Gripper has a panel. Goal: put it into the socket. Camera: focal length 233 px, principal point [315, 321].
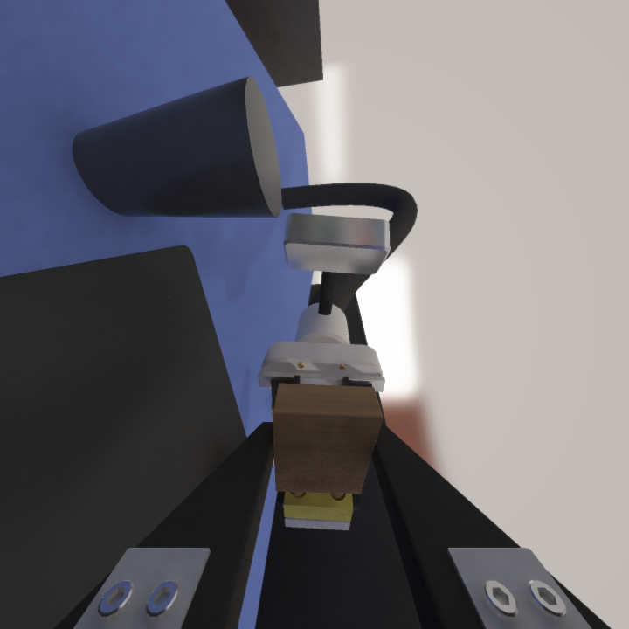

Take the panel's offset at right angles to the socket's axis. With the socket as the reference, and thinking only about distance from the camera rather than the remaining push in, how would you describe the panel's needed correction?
Further from the camera
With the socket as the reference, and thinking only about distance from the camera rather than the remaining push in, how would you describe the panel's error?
Closer to the camera than the target
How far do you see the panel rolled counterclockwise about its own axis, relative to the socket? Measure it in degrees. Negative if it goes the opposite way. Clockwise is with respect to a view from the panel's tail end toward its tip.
+2
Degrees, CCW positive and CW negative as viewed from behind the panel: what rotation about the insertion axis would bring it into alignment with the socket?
-2°
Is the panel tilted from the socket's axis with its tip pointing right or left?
Left
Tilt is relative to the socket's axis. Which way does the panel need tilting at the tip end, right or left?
Right
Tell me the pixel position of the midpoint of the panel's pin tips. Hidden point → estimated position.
[316, 489]
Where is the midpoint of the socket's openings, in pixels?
[318, 490]
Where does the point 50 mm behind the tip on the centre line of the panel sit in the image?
[325, 416]
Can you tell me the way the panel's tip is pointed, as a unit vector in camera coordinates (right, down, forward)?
[-0.06, 0.87, 0.48]
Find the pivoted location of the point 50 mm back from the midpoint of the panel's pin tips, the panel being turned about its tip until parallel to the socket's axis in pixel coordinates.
[319, 416]
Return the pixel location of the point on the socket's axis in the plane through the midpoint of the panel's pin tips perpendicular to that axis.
[318, 485]
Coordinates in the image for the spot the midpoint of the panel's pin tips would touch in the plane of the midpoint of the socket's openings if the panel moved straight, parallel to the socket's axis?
[316, 494]
